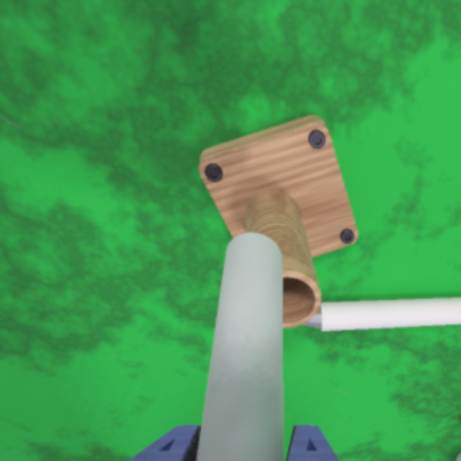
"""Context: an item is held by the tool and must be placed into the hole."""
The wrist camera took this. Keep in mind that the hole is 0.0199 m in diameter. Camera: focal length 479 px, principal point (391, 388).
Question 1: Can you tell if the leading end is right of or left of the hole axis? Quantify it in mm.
8 mm left
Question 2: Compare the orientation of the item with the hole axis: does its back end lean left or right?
Left
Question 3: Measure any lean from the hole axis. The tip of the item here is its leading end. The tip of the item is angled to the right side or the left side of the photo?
It is angled to the right side.
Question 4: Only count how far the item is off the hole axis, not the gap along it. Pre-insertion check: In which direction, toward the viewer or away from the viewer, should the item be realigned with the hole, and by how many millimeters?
Away from the viewer, 22 mm
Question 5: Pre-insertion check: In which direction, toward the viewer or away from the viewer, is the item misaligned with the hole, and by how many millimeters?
Toward the viewer, 22 mm
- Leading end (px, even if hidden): (254, 255)
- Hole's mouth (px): (287, 301)
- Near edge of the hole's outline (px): (284, 277)
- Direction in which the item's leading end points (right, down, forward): [-0.16, -0.73, 0.67]
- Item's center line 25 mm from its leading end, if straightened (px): (259, 303)
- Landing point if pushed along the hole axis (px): (253, 247)
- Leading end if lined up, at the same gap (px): (288, 309)
